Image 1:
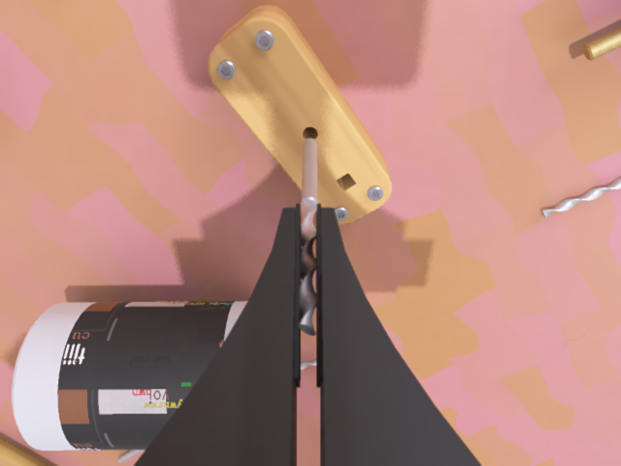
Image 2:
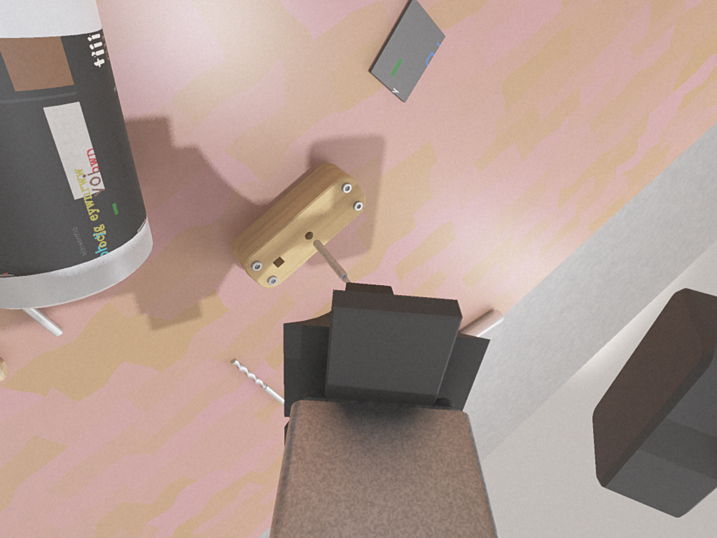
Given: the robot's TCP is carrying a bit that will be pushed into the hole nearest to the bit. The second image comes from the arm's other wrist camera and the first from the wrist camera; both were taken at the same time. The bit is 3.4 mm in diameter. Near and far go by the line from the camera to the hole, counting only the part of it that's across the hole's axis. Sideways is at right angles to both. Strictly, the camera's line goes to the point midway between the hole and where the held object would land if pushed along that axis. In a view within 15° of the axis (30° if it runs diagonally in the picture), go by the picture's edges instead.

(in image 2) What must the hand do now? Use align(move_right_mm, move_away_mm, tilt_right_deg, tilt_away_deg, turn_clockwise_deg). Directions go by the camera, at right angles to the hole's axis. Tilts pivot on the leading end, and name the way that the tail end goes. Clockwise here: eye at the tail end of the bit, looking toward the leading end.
align(-0.1, -0.1, 3, 2, 0)
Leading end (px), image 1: [310, 143]
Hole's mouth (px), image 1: [310, 134]
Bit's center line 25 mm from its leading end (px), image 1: [309, 199]
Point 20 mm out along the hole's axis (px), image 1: [309, 169]
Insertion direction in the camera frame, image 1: [0.00, -0.57, 0.82]
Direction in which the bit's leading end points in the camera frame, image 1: [0.01, -0.62, 0.79]
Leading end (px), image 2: [316, 242]
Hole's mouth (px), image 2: [309, 235]
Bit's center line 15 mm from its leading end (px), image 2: [331, 261]
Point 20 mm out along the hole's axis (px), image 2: [331, 259]
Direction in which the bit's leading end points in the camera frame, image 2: [-0.47, -0.53, 0.70]
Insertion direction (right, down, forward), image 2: [-0.52, -0.52, 0.67]
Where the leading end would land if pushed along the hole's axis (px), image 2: [309, 235]
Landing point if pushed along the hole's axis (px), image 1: [310, 133]
